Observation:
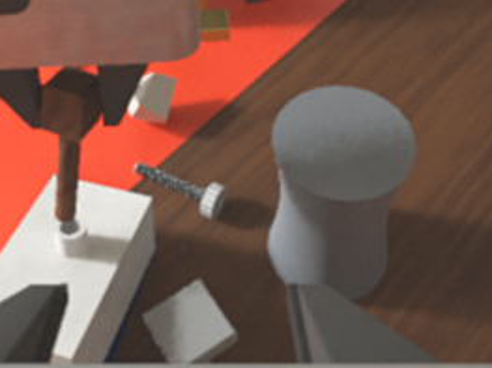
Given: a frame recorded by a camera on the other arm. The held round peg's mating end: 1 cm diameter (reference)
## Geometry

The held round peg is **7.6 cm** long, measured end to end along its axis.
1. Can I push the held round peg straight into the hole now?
No. Swing the held round peg's rear end 9° to the left, pivoting on its leading end. Shift the held round peg 0.13 cm to the right. Then slide it straight in.
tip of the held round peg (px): [65, 214]
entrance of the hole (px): [70, 226]
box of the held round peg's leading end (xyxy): [54, 207, 76, 222]
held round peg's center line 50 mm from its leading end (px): [70, 130]
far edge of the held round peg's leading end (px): [63, 207]
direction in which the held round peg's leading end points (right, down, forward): [-0.16, 0.84, 0.52]
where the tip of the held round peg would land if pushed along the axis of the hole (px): [67, 227]
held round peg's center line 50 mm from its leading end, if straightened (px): [51, 134]
